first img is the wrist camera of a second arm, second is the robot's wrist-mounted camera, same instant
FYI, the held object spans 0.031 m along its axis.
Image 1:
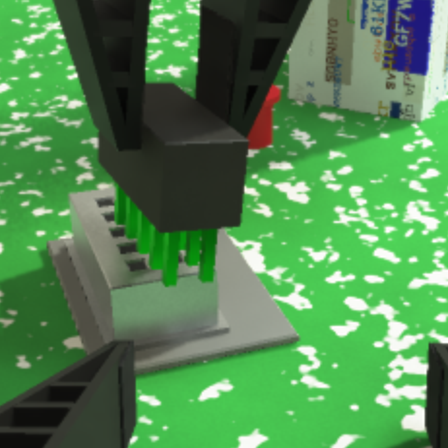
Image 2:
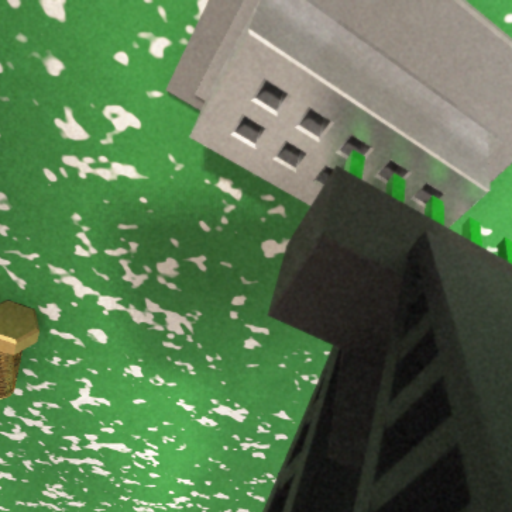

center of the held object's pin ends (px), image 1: (161, 249)
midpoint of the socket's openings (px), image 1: (137, 228)
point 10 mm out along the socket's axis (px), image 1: (134, 189)
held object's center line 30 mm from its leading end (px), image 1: (169, 115)
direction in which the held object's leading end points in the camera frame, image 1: [-0.10, 0.89, 0.44]
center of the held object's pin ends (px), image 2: (421, 219)
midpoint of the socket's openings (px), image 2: (342, 165)
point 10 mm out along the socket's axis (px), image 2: (335, 203)
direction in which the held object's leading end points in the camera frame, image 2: [0.05, -0.70, 0.72]
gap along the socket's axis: 0.31 cm
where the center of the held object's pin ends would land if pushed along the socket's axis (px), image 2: (422, 208)
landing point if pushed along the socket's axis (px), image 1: (161, 262)
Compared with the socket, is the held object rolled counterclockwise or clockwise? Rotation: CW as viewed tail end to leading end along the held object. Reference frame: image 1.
counterclockwise
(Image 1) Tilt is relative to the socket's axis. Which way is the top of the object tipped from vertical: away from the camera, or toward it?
away
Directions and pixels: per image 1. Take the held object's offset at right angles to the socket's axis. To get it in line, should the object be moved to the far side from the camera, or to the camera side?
To the far side from the camera, 16.0 mm.
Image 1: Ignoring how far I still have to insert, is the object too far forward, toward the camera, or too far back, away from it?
It's too far forward.
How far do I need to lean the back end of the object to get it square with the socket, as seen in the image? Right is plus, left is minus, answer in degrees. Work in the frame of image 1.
-6°
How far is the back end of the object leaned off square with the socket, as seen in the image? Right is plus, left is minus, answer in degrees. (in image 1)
6°
